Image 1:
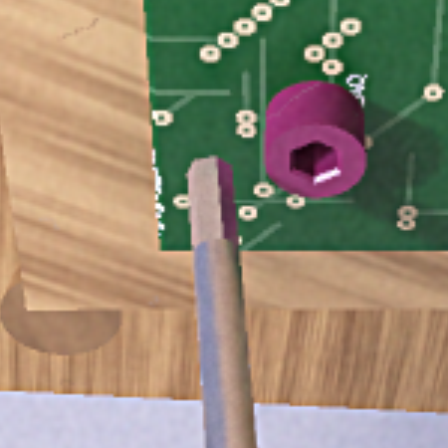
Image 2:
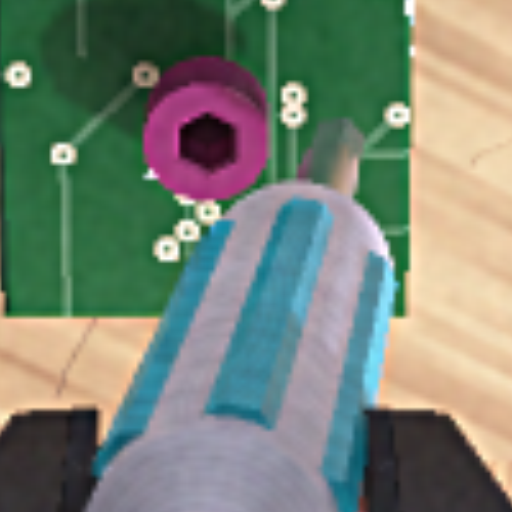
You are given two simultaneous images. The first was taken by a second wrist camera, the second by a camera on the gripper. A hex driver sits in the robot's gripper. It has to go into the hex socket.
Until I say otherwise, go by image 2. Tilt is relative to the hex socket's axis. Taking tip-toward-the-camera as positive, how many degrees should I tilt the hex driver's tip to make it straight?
9 degrees
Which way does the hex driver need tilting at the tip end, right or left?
Left
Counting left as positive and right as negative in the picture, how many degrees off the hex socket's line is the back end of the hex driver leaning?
5°
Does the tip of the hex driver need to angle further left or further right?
Further left
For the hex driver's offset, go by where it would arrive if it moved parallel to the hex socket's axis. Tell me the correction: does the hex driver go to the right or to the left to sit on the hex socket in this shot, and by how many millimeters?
To the left, 10 millimeters
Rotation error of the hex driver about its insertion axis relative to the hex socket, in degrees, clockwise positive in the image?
+18
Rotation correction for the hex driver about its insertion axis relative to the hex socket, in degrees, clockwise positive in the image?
-18
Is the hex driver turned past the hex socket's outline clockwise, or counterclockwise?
clockwise
